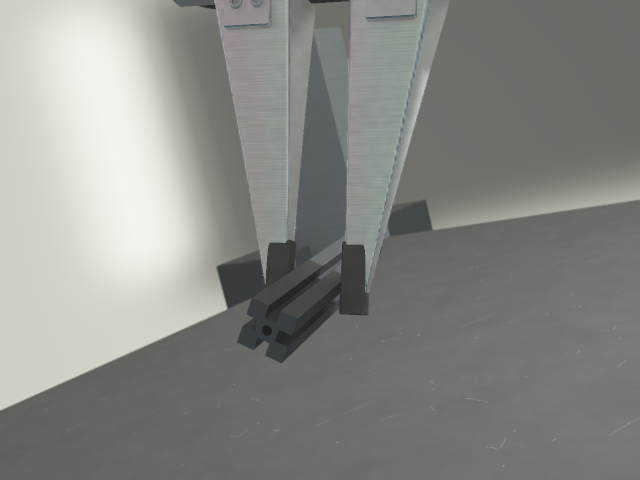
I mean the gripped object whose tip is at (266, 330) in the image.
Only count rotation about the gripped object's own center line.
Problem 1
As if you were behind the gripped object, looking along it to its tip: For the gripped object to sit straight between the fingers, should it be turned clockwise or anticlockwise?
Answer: Clockwise
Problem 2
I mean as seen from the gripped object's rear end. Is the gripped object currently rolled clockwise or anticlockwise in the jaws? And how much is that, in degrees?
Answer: Anticlockwise, 22°
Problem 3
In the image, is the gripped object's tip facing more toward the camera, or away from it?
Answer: Toward
